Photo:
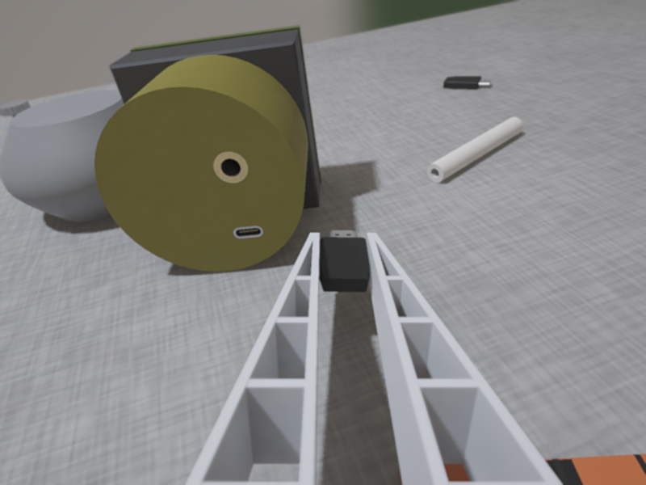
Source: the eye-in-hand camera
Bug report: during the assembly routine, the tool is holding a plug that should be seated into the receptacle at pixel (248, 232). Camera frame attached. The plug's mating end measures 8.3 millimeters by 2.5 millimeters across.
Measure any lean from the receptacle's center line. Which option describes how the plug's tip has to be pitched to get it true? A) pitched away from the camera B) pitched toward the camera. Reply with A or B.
B

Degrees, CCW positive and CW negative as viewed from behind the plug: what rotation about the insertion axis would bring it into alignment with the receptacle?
7°

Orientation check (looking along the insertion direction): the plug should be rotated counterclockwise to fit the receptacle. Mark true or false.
True

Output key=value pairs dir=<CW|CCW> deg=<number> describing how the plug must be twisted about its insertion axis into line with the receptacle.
dir=CCW deg=7

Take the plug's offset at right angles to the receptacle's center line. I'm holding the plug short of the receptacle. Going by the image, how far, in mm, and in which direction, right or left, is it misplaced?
31 mm, right

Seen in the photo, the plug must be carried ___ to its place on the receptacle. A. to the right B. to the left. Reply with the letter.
B

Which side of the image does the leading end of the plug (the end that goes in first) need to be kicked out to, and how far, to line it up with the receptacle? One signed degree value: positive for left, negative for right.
2°

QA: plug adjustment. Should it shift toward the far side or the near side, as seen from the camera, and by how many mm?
Far side, 9 mm
